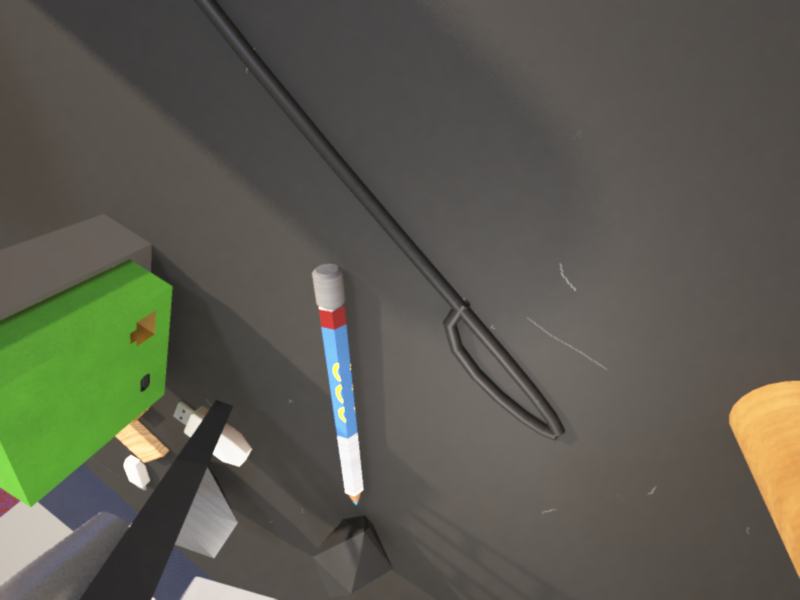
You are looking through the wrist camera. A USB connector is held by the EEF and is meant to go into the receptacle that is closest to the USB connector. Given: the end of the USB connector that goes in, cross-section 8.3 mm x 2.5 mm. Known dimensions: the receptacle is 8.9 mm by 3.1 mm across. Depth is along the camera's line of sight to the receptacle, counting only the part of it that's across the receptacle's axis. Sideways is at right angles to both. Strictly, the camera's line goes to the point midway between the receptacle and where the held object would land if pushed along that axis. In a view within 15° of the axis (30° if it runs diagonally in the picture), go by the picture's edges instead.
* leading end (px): (177, 407)
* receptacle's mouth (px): (145, 382)
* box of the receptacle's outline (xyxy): [141, 374, 148, 390]
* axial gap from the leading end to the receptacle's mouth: 15.5 mm
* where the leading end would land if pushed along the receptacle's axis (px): (142, 384)
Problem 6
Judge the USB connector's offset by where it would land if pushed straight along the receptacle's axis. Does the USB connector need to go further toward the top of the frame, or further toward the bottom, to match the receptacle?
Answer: Further toward the top
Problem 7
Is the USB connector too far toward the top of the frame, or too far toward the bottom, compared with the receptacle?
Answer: Too far toward the bottom
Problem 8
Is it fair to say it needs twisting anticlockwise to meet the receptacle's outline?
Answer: Yes
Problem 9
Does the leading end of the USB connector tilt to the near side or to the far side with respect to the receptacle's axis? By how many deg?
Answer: far side, 2°
